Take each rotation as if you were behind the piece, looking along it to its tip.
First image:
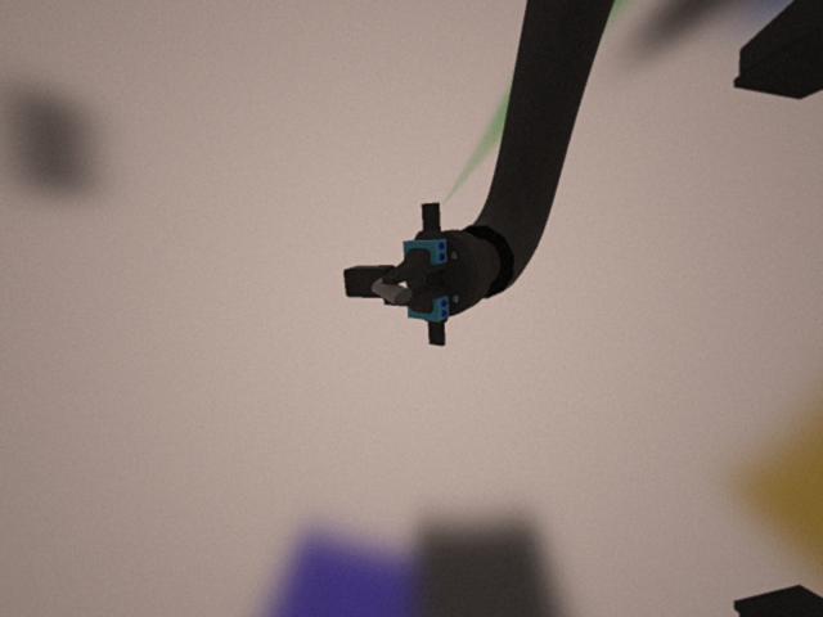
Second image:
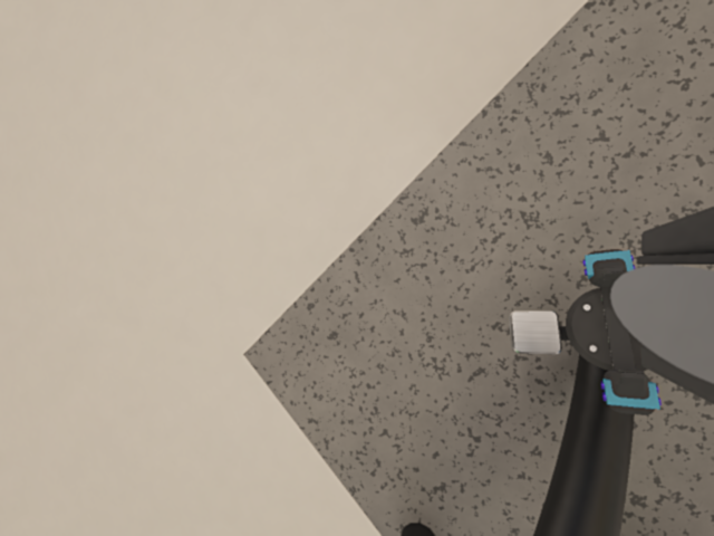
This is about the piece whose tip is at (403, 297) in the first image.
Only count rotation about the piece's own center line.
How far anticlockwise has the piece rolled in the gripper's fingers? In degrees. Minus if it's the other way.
-30

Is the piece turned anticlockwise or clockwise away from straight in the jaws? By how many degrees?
30° clockwise
